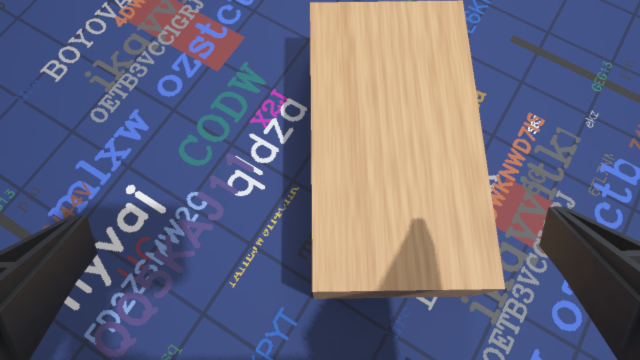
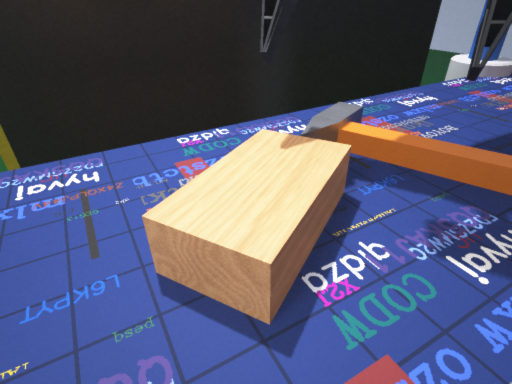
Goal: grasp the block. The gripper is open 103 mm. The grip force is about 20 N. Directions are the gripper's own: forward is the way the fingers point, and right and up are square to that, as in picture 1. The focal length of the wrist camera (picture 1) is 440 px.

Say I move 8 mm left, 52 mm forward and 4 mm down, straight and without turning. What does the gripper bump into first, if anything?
Nothing

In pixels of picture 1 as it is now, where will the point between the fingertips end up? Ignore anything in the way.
(292, 158)

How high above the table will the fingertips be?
44 mm

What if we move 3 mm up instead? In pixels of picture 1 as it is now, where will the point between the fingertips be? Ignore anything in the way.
(318, 220)
